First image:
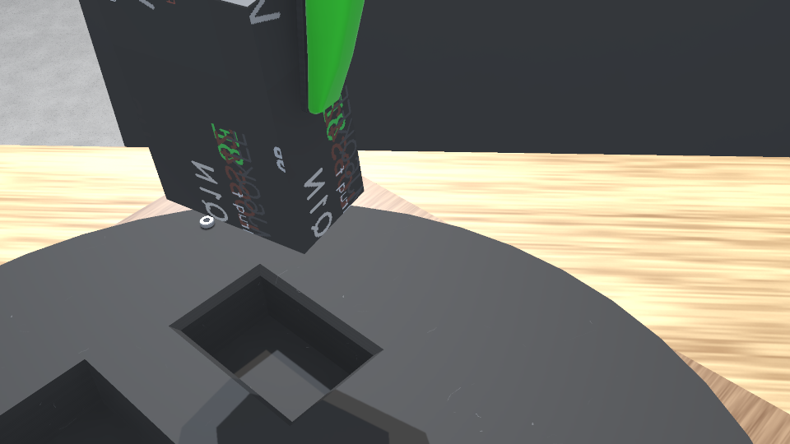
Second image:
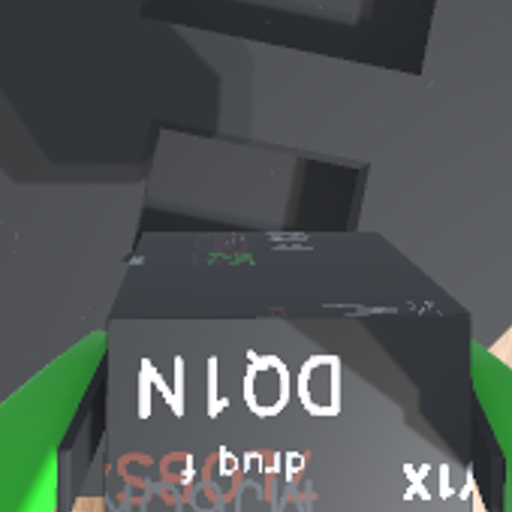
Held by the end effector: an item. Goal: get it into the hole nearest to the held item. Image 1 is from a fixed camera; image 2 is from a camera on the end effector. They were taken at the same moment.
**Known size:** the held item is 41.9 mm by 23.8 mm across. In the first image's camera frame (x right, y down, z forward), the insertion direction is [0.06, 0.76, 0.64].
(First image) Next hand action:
Swing the item's back end 2° right, pivoting on its leading end. Roll it 11° clockwise, as seen from its back end. Move the item 5.1 mm left and 6.5 mm to the near side. Then slide it straight in.
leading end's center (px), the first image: (264, 195)
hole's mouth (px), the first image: (273, 337)
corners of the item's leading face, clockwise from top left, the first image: (166, 199), (230, 145), (364, 191), (304, 254)
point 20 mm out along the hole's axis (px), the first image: (261, 282)
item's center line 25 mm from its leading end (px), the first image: (242, 110)
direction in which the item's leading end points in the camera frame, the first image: [0.09, 0.74, 0.66]
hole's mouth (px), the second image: (246, 211)
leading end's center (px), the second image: (260, 299)
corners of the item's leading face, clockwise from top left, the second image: (142, 232), (377, 231), (377, 367), (140, 370)
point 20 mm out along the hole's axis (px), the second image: (249, 229)
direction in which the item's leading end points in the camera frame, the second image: [-0.07, 0.08, 0.99]
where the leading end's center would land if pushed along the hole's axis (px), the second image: (251, 248)
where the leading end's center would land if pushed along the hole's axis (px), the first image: (289, 316)

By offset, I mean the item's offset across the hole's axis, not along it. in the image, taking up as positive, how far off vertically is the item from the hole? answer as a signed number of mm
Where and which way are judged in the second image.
-8.2 mm

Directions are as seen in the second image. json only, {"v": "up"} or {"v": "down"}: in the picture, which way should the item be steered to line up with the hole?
{"v": "up"}
